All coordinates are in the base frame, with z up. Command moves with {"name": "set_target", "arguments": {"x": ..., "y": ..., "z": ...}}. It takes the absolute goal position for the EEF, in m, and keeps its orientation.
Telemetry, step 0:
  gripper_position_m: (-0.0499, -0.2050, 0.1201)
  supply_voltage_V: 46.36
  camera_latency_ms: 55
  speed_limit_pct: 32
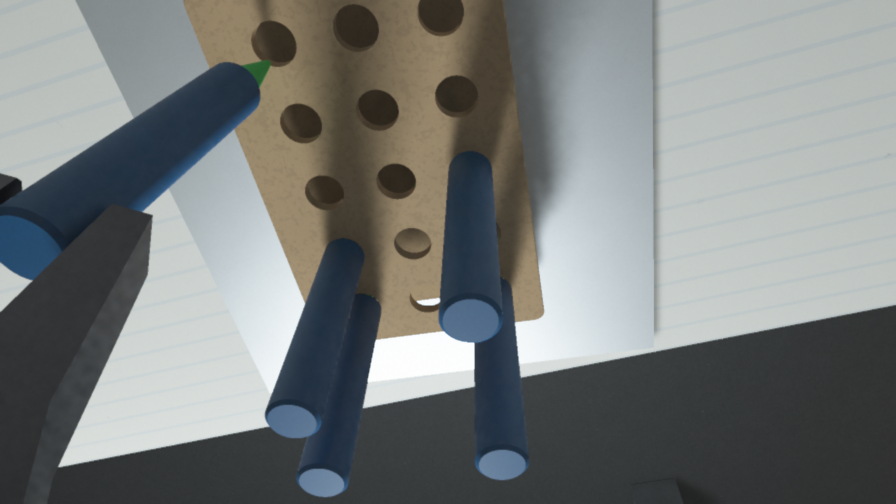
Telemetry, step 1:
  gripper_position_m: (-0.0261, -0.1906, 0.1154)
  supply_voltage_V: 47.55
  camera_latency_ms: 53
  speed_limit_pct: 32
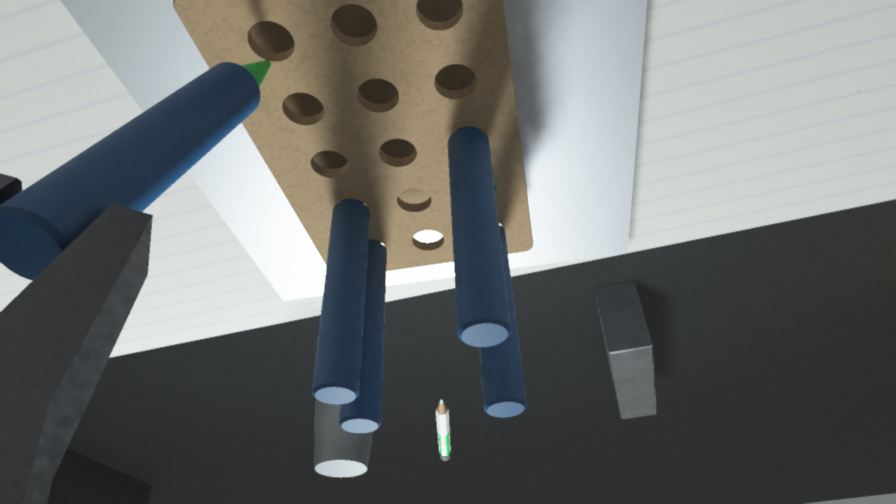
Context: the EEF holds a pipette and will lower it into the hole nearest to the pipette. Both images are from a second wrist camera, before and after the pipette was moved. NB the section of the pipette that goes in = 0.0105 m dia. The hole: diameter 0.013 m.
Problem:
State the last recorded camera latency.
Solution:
53 ms
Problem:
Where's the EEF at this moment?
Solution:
(-0.0261, -0.1906, 0.1154)
